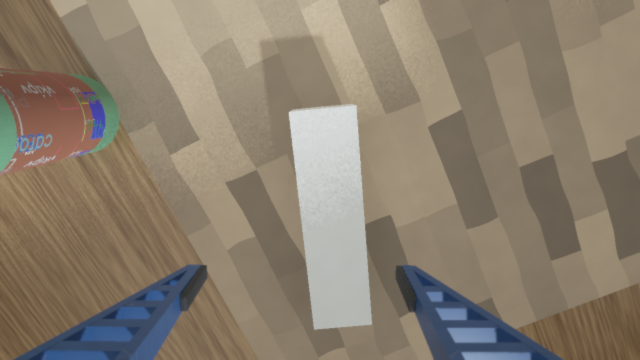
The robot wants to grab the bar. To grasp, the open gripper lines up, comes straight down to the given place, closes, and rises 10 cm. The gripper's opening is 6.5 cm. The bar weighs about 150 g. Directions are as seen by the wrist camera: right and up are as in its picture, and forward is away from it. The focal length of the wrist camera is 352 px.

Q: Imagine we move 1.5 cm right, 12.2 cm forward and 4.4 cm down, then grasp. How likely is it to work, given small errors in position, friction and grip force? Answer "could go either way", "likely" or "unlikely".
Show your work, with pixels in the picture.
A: Open fingertips: (286, 288) and (379, 289)
Their height above the table: 0.9 cm
Way in: clear.
The fingers overlap it by 2.3 cm from their tips.
Width at the pads: 3.7 cm
Once gripped, the pads press on it head-on.
Weight: about 150 g
Center of mass: (332, 217), 5.5 cm horizontally from the middle of where it's gripped
The pads can hold that.
Answer: likely

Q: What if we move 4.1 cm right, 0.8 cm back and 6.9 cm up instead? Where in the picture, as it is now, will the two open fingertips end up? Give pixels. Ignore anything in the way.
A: (325, 64) and (526, 65)

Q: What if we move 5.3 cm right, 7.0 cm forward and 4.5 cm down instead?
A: (346, 319) and (465, 320)

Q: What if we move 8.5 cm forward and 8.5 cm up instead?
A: (253, 88) and (364, 89)

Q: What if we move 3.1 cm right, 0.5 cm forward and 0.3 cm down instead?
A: (299, 276) and (479, 277)

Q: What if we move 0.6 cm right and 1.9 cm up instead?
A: (225, 216) and (413, 217)

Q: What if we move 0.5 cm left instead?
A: (193, 270) and (381, 271)

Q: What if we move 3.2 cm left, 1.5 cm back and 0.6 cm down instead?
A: (87, 303) and (301, 304)
